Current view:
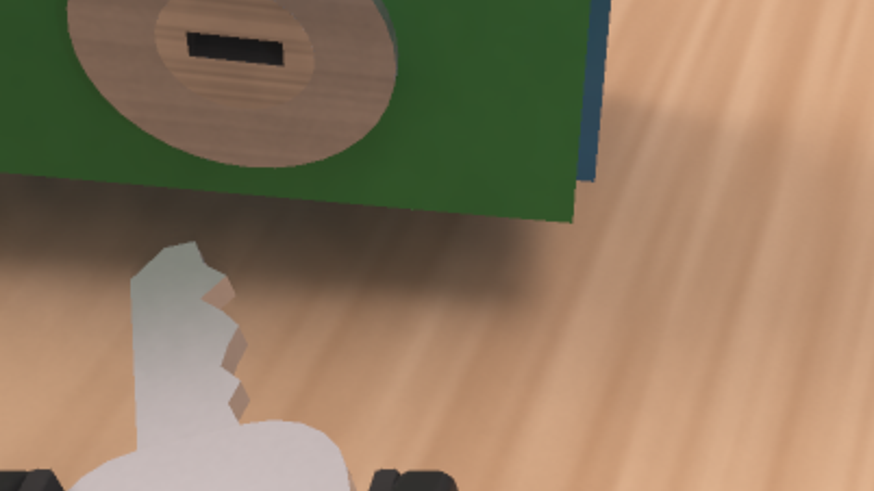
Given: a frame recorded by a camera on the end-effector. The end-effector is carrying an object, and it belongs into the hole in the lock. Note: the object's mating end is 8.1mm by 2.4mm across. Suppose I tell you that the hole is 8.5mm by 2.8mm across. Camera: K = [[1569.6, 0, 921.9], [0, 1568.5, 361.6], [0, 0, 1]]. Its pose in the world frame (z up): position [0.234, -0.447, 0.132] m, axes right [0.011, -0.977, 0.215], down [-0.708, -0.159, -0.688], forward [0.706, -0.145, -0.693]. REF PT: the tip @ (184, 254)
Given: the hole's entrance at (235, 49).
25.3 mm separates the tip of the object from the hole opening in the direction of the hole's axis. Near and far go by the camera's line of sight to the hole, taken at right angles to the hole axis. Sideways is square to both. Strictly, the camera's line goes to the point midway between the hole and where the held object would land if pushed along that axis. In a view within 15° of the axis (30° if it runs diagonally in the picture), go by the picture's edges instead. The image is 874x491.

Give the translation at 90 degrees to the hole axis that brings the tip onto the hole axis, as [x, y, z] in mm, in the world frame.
[0.0, 0.1, 3.4]

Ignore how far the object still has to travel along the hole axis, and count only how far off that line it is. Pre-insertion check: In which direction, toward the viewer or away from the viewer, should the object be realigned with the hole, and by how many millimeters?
Toward the viewer, 3.2 mm

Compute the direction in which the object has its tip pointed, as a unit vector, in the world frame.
[0.93, 0.36, 0.00]

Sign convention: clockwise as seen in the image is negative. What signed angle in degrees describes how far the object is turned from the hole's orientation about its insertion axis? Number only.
12

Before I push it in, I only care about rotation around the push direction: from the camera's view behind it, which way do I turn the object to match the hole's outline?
Clockwise

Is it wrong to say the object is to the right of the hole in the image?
No

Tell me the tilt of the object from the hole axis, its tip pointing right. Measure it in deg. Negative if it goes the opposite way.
-13

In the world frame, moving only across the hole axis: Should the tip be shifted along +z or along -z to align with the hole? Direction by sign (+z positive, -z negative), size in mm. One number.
3.4
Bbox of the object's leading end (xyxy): [164, 241, 204, 268]
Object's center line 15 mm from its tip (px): (194, 381)
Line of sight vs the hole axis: 38°
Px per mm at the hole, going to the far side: 8.3
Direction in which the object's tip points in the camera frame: [-0.34, -0.72, 0.61]
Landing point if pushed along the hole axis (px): (240, 77)
